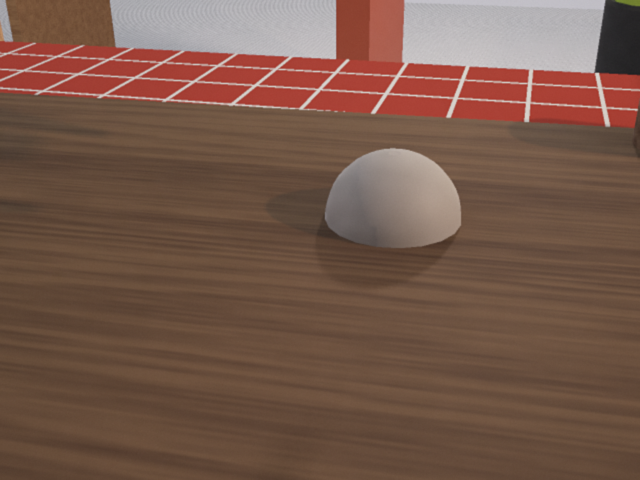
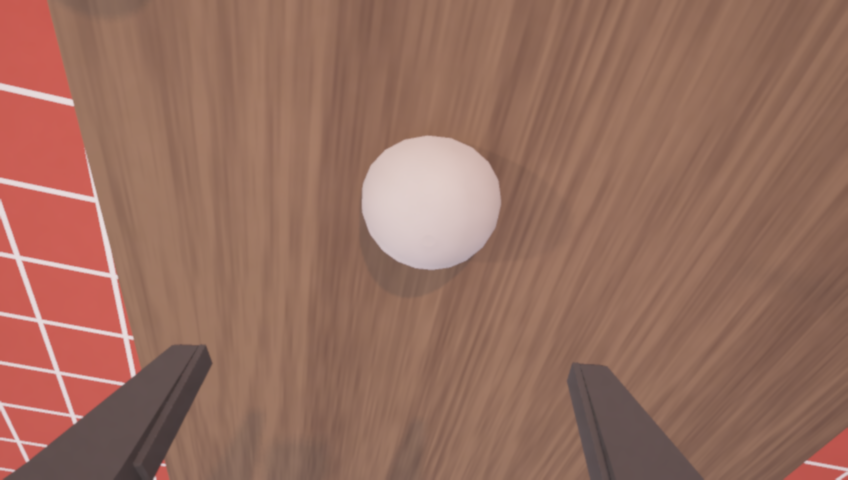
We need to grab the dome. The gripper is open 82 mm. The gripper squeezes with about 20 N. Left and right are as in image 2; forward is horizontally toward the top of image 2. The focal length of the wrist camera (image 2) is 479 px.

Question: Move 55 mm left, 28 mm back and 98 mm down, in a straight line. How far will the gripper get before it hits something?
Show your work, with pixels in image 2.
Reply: Path of the gripper's tip: [387, 361] to [288, 221]
Height above the table: 98 mm to 0 mm
After 83 mm, a finger hits the dome at [424, 244].
Answer: About 83 mm

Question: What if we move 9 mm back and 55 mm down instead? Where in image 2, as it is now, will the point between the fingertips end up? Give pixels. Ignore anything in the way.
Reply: [406, 249]

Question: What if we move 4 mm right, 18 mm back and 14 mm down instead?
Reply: [409, 365]

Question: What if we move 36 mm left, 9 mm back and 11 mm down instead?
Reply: [255, 345]
